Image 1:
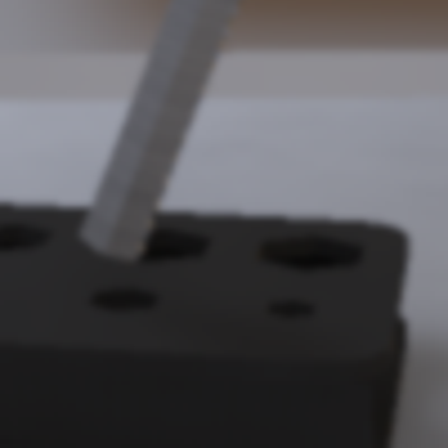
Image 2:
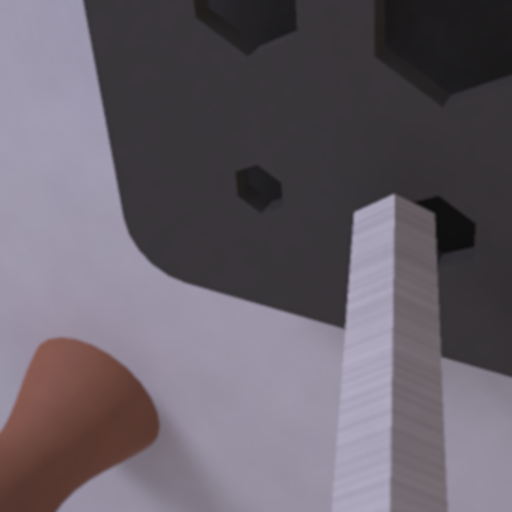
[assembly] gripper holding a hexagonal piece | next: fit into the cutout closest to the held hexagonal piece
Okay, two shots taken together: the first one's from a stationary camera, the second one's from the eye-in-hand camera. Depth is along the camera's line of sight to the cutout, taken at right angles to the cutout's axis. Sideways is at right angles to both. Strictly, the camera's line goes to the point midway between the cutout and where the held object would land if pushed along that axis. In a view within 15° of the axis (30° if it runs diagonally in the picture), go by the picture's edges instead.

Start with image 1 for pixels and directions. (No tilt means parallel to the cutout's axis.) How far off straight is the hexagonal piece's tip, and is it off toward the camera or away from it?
4°, away from the camera
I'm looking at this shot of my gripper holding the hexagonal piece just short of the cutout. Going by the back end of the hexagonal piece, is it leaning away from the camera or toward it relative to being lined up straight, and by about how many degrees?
Toward the camera, 4°
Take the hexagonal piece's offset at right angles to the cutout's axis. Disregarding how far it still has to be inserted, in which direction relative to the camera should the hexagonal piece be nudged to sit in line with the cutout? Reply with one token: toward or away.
toward
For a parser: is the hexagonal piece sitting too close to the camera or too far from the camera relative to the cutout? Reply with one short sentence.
It is too far from the camera.
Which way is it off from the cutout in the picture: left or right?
Left
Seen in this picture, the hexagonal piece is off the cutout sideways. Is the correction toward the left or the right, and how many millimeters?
Toward the right, 3.6 mm
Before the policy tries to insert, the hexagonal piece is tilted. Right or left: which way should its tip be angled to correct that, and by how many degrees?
Right, 20 degrees
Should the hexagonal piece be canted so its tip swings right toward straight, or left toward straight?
Right
